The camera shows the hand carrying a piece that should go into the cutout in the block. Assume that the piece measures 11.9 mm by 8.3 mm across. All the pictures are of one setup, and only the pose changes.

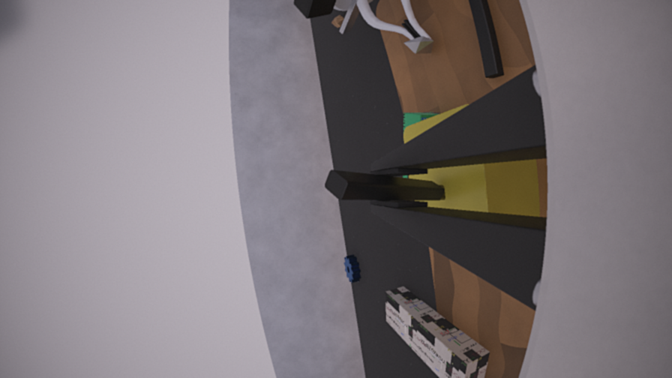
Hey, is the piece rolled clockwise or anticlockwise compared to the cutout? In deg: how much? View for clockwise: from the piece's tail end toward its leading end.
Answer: 30 deg clockwise
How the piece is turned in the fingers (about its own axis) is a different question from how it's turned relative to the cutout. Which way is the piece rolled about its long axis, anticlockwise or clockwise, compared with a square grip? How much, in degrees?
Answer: 29 deg clockwise
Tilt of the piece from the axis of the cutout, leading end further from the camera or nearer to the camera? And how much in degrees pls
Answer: 27 deg further
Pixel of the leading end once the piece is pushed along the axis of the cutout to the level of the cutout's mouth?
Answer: (439, 190)

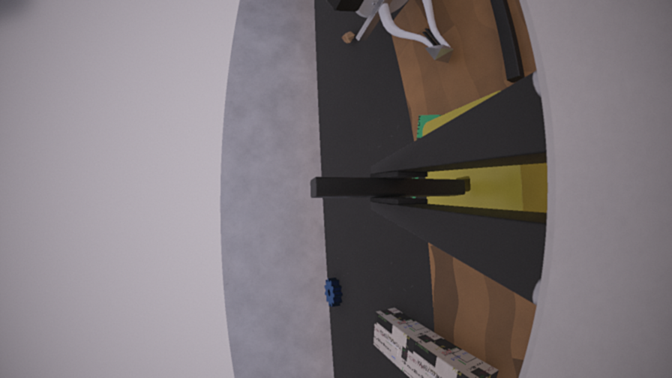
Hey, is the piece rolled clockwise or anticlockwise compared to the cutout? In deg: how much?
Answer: 1 deg anticlockwise
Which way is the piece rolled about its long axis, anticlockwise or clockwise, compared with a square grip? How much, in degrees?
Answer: 6 deg anticlockwise
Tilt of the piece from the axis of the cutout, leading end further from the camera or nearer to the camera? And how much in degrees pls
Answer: 4 deg nearer
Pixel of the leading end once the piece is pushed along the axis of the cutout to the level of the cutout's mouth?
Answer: (468, 188)

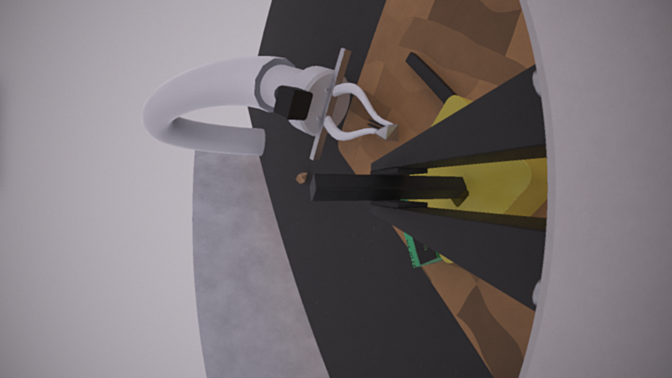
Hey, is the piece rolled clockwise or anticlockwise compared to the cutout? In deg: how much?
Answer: 14 deg clockwise
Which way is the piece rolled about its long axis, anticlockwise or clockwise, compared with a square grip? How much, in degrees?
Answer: 31 deg anticlockwise
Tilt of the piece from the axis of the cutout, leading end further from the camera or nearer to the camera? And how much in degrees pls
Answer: 11 deg nearer
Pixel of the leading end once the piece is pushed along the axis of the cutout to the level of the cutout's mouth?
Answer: (462, 187)

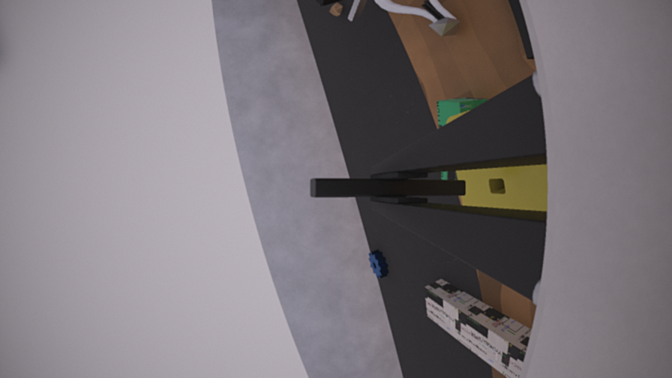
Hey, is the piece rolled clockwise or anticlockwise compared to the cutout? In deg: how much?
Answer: 0 deg
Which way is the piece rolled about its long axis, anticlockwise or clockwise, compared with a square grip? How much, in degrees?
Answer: 0 deg
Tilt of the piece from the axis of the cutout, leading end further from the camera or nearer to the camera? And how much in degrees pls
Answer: 4 deg further
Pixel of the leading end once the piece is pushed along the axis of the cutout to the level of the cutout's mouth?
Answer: (485, 178)
